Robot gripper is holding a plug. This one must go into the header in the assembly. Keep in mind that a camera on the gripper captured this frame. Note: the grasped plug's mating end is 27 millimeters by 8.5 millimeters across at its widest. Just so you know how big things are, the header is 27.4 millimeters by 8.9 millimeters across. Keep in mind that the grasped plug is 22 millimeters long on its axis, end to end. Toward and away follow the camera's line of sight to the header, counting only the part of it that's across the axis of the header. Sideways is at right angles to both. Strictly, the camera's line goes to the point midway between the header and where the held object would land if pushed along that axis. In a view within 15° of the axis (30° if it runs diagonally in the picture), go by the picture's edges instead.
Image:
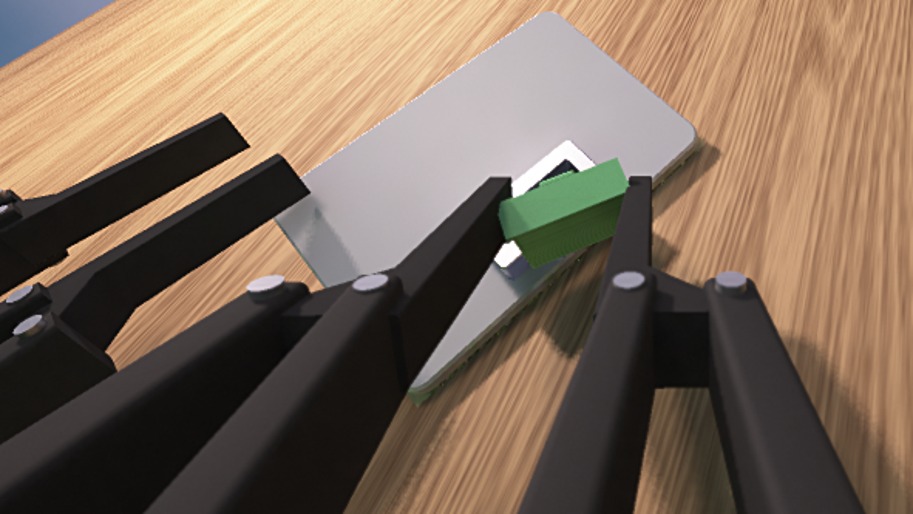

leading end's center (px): [579, 233]
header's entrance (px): [537, 200]
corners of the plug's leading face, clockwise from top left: [522, 239], [623, 199], [635, 227], [532, 269]
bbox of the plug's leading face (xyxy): [522, 199, 635, 269]
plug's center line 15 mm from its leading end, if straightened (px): [569, 209]
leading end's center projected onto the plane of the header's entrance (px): [581, 238]
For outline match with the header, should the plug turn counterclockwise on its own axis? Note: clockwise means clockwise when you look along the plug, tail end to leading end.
yes
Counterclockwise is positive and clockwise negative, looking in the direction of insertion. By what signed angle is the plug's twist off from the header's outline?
-22°
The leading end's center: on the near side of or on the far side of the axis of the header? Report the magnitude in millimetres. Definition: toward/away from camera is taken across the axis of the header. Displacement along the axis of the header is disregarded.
16 mm to the near side
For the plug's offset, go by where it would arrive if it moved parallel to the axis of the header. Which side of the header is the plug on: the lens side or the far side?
the lens side
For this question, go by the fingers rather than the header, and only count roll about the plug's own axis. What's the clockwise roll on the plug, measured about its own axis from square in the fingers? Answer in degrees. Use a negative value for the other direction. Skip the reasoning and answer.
-24
